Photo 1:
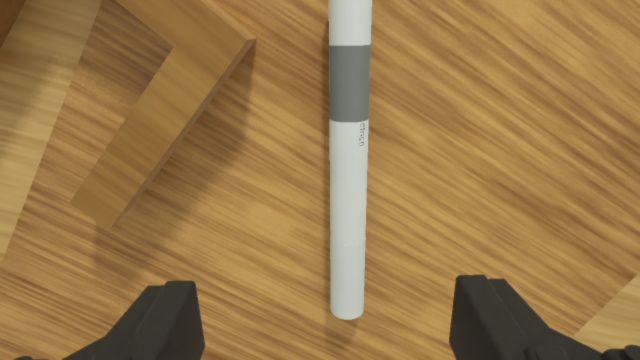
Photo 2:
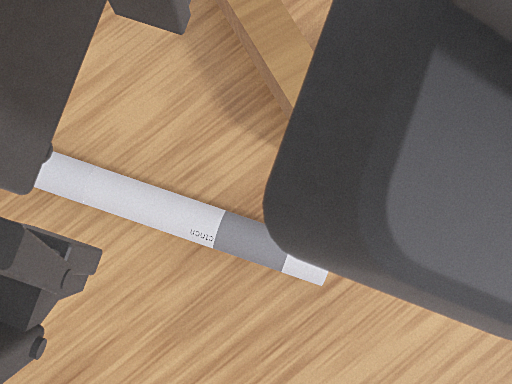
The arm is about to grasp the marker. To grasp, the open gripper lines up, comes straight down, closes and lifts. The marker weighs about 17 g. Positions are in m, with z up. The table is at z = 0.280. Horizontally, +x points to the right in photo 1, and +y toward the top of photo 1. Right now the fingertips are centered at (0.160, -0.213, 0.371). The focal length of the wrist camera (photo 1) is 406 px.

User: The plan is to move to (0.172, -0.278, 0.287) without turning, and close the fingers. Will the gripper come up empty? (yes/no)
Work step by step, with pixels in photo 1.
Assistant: Open fingertips: (284, 309) and (407, 306)
Their height above the table: 0.007 m
Way in: clear.
The fingers overlap it by 0.009 m from their tips.
Width at the pads: 0.015 m
Once gripped, the pads press on it head-on.
Weight: about 17 g
Center of mass: (348, 175), 0.067 m horizontally from the middle of where it's gripped
The pads can hold that.
Answer: no

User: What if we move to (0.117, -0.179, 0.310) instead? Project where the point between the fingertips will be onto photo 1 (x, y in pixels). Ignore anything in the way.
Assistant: (201, 119)

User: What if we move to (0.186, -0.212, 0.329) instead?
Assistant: (399, 226)

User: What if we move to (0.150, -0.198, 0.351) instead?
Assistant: (286, 218)

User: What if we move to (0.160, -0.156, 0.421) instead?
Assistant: (338, 133)

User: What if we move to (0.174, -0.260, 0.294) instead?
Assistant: (352, 285)

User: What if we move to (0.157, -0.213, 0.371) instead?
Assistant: (310, 310)
